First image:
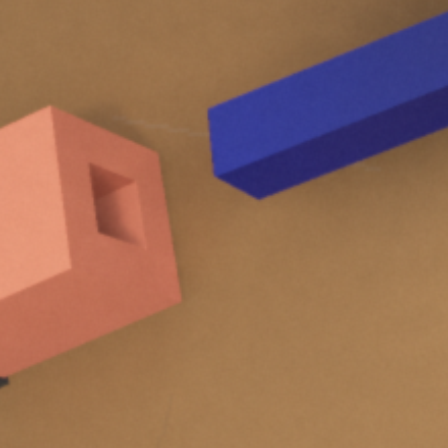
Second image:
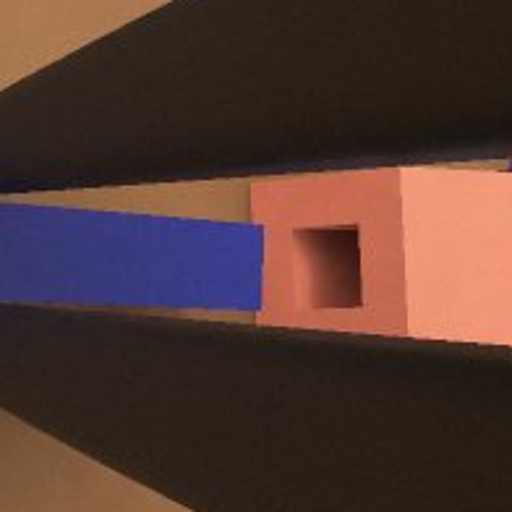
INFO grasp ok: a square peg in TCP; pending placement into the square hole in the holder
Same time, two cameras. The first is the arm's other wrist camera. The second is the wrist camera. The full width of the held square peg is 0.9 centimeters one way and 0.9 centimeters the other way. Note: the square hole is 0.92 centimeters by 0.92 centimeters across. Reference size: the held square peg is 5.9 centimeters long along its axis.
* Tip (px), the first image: [230, 156]
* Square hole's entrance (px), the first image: [117, 206]
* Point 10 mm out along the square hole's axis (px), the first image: [187, 175]
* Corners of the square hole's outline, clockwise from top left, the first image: [88, 162], [136, 181], [146, 249], [97, 232]
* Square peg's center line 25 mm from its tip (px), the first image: [415, 82]
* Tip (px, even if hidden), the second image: [232, 267]
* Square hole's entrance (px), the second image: [326, 267]
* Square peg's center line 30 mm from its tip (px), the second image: [27, 254]
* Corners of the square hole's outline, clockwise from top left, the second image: [291, 229], [358, 223], [362, 307], [295, 310]
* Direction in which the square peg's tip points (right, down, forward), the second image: [0.76, 0.05, 0.64]
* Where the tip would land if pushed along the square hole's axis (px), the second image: [326, 267]
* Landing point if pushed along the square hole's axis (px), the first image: [117, 206]
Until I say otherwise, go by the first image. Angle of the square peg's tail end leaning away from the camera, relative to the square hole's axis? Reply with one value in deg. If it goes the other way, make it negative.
-1
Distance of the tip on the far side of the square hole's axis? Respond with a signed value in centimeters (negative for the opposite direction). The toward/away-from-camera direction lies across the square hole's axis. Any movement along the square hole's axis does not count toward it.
0.00
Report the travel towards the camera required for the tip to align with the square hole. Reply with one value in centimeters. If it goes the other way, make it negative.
0.00
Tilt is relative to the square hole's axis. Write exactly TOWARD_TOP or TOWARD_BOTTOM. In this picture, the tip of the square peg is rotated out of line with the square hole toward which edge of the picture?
TOWARD_TOP
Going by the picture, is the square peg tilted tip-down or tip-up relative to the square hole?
tip-up
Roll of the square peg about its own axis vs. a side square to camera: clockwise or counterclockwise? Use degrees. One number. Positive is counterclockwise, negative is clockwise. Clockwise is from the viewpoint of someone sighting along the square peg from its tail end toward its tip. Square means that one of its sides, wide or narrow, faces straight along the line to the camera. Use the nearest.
-31
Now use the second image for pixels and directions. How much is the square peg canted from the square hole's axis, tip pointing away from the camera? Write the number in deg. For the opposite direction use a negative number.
0
